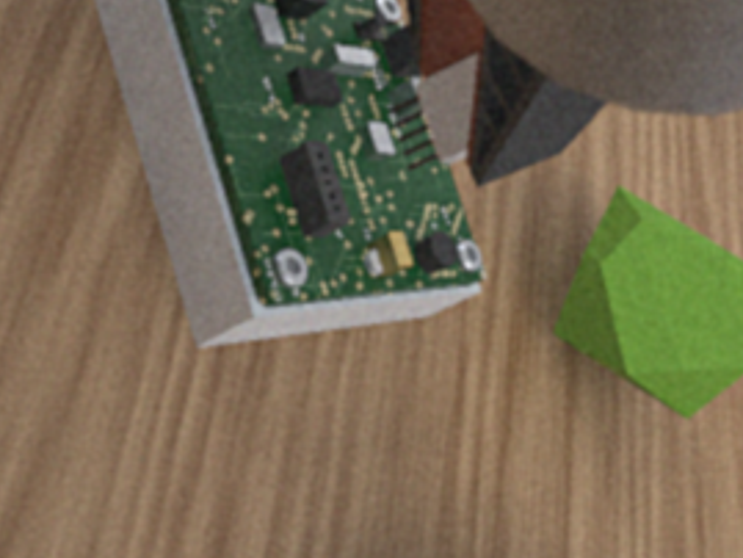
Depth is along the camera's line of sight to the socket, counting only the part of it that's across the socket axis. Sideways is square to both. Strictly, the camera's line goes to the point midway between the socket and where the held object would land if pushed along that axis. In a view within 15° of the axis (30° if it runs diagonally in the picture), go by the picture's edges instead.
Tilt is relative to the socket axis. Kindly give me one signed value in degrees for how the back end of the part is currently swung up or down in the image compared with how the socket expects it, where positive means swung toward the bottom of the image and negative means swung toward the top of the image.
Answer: +5°

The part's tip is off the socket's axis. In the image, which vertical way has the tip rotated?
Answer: Up

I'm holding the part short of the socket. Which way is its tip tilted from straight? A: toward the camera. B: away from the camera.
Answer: A

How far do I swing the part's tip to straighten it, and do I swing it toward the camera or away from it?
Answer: 12°, away from the camera
